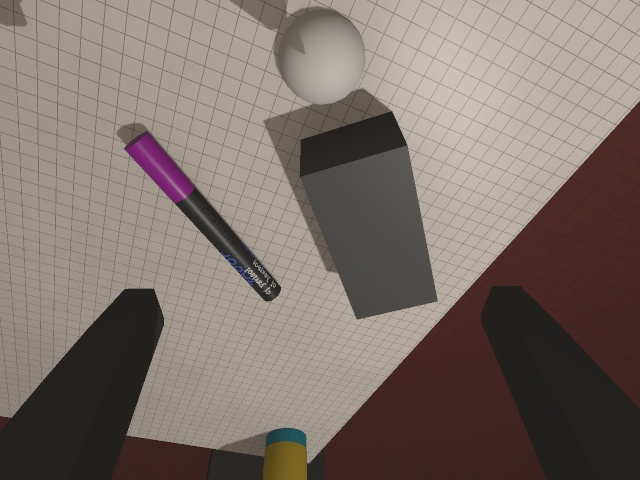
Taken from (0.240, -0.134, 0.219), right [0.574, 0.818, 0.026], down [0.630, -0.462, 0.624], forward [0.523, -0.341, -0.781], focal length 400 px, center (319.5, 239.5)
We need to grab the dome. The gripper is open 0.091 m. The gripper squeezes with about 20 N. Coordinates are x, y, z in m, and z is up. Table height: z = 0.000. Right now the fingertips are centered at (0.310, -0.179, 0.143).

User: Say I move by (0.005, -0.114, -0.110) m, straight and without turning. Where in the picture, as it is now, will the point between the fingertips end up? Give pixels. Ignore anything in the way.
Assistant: (166, 248)

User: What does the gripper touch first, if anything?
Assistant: Nothing
